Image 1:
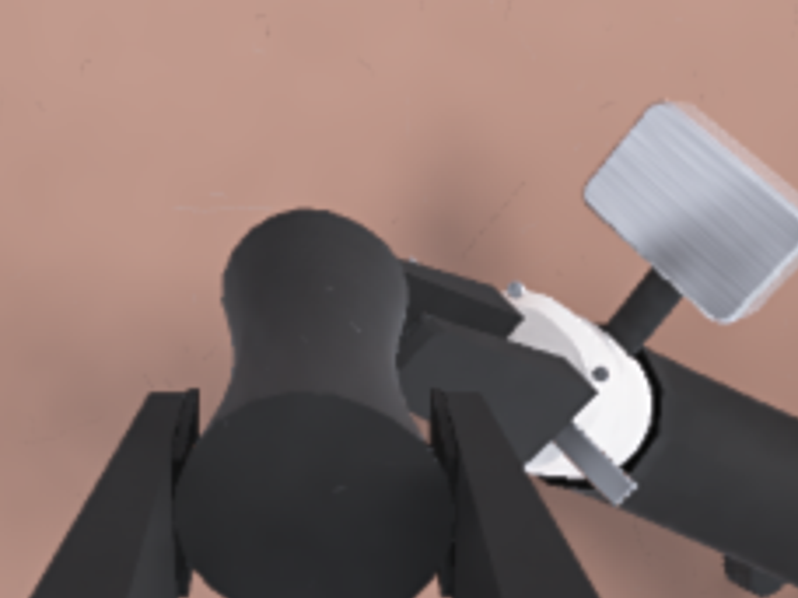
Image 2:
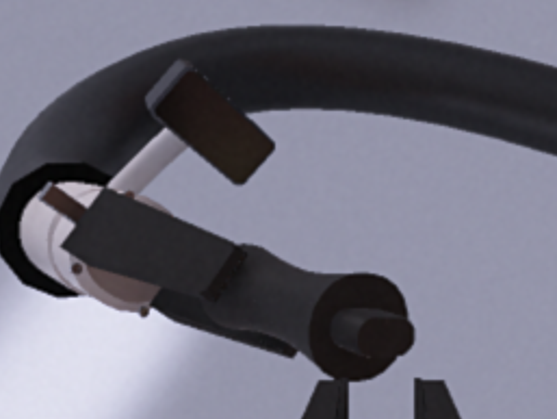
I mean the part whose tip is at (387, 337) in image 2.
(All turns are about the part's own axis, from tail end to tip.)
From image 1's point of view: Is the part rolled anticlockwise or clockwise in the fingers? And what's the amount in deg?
clockwise, 30.4 deg
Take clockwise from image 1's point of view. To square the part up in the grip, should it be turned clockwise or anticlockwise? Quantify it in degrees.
anticlockwise, 30.4 deg
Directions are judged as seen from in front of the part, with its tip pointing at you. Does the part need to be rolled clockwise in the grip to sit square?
yes
